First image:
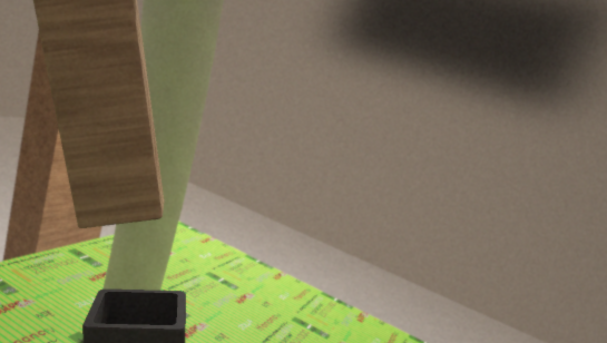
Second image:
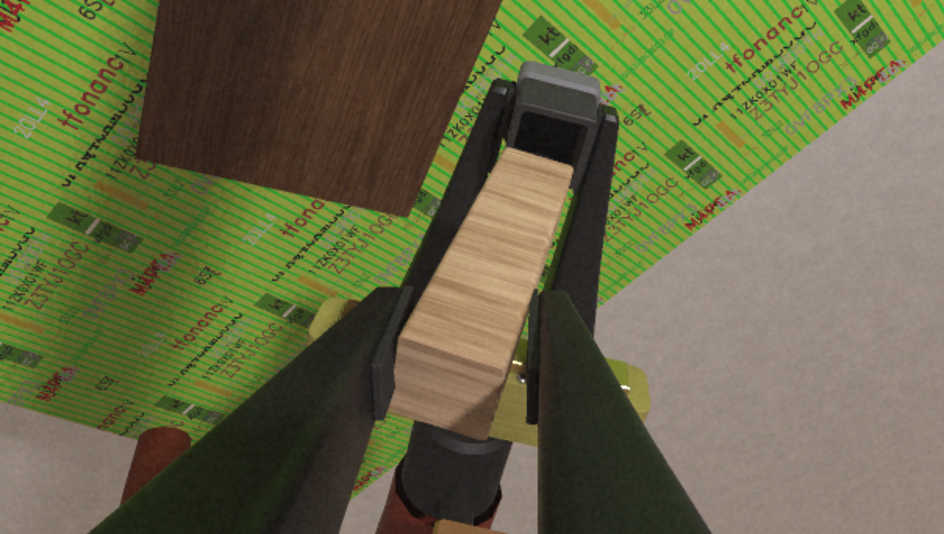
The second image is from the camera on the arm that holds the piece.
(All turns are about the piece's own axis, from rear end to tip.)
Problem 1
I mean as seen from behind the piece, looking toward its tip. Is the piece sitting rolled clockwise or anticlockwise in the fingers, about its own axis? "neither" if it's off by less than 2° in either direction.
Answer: clockwise
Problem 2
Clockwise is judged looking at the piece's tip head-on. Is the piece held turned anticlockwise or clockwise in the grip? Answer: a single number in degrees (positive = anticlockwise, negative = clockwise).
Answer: 11
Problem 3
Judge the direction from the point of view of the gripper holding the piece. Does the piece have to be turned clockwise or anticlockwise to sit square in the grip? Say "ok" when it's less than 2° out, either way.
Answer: anticlockwise
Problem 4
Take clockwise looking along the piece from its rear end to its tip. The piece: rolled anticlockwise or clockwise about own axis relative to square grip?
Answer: clockwise
